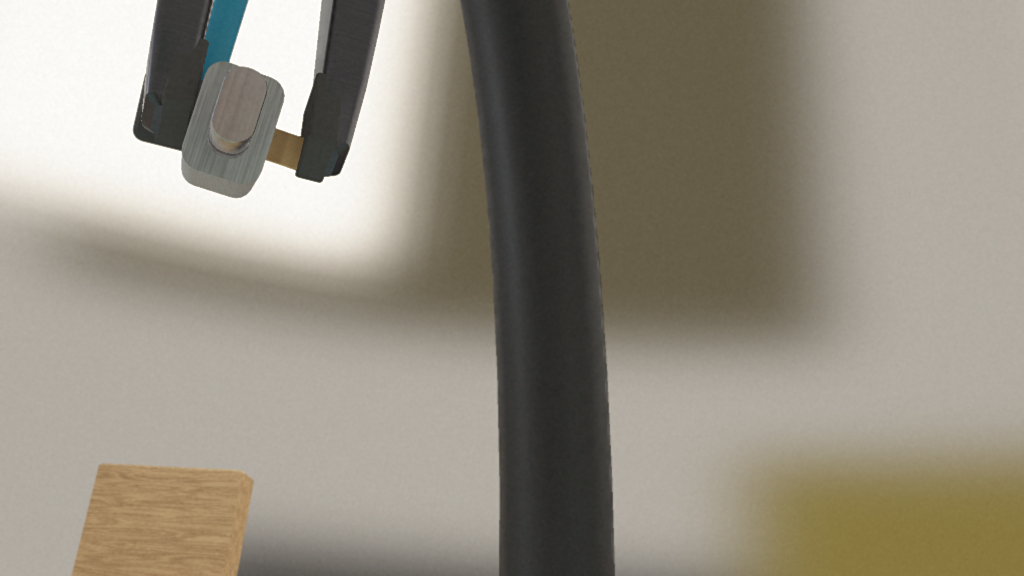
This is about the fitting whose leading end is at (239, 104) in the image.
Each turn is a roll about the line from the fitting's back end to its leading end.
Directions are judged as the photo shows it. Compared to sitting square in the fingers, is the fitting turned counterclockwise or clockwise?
Clockwise
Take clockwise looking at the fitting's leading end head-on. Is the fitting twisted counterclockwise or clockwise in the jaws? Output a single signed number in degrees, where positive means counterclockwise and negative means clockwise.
-5
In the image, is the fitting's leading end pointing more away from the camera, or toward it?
Toward
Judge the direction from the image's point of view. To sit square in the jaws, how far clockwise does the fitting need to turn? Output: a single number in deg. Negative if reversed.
-5
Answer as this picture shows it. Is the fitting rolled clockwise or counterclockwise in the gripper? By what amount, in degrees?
5° clockwise
